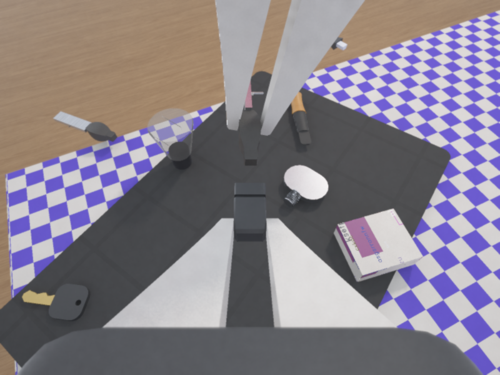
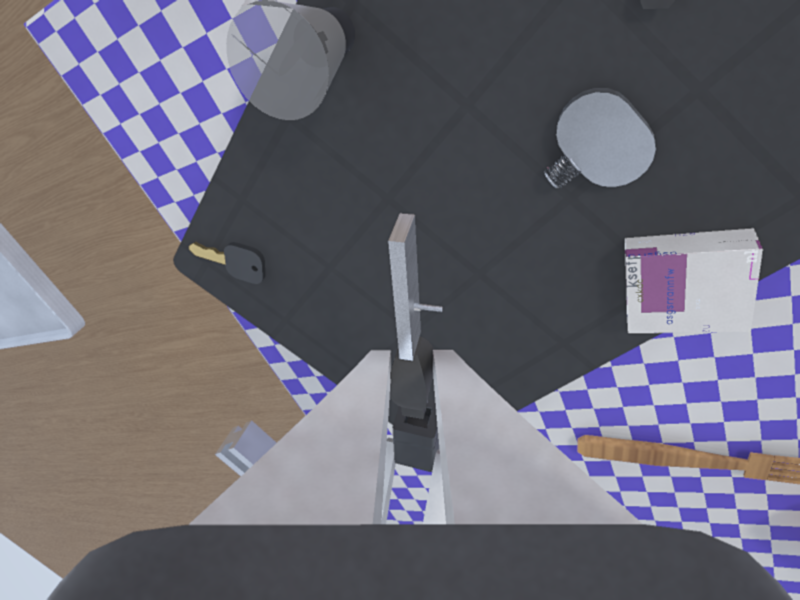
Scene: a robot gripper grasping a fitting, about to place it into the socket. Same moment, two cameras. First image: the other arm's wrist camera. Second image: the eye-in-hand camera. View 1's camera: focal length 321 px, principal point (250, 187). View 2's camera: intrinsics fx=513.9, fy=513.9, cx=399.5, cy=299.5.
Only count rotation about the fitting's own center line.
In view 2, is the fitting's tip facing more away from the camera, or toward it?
away

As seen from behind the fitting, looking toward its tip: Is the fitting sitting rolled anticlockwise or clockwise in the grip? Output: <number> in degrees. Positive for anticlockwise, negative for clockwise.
-13
